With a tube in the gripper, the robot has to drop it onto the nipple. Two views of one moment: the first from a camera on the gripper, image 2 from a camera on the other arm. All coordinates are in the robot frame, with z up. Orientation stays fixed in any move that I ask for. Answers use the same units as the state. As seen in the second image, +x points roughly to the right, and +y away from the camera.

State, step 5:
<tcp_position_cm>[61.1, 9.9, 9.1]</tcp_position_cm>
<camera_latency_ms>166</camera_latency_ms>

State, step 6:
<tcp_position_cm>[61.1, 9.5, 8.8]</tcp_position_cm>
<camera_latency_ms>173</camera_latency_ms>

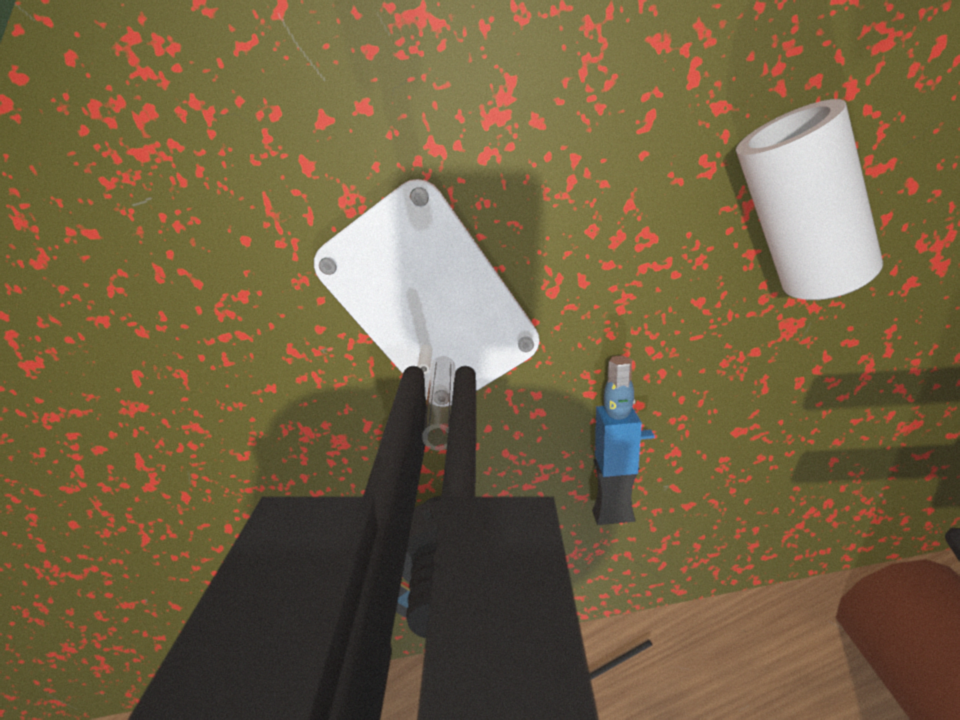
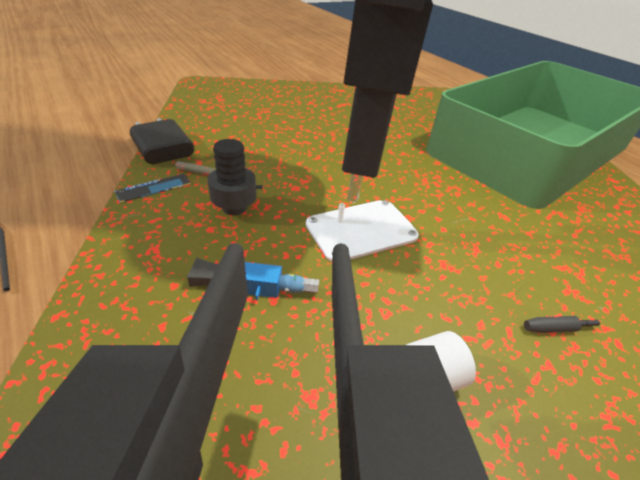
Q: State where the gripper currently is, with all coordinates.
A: [61.1, 9.5, 8.8]
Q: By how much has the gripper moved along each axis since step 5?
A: [0.0, -0.4, -0.3]
